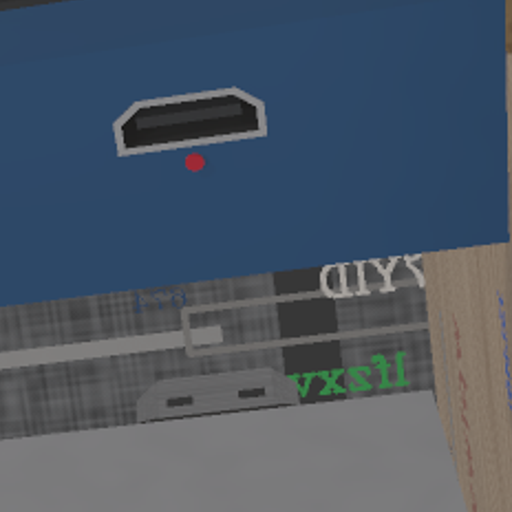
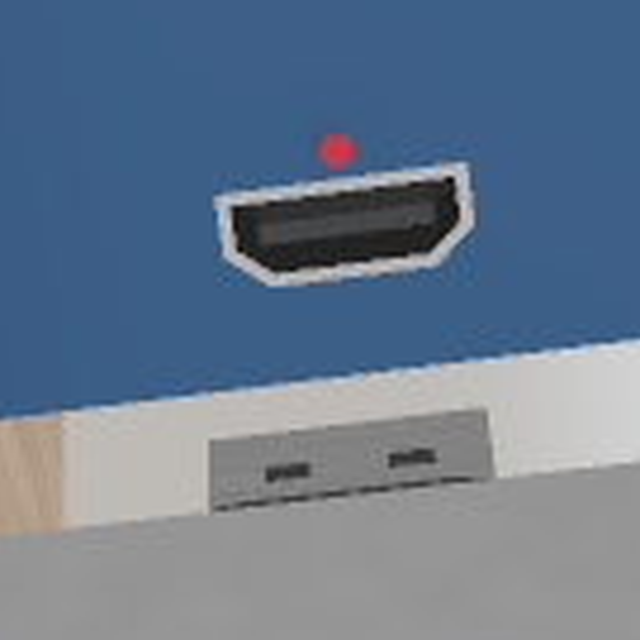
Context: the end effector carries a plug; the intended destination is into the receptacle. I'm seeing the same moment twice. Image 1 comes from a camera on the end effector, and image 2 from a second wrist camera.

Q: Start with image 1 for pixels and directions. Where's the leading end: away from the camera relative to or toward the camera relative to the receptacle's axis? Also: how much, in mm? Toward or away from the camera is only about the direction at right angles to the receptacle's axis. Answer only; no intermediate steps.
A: Away, 1.0 mm
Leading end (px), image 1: [216, 394]
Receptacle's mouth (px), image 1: [188, 120]
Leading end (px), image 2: [352, 459]
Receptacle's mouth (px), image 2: [346, 227]
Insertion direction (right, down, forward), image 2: [0.12, -0.32, 0.94]

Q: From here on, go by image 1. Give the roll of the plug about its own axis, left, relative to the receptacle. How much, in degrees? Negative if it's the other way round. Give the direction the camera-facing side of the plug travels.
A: 0
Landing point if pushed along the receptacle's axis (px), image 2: [344, 212]
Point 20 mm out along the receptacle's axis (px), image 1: [199, 229]
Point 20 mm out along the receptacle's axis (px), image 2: [350, 328]
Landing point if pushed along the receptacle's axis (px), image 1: [190, 128]

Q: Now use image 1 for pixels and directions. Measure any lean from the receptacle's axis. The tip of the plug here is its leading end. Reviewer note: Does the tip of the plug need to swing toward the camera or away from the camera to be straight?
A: The tip needs to swing 10° toward the camera.

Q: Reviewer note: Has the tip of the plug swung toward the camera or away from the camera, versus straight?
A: The tip has swung 10° away from the camera.

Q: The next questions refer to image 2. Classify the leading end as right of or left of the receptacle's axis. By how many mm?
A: Left, 0.1 mm
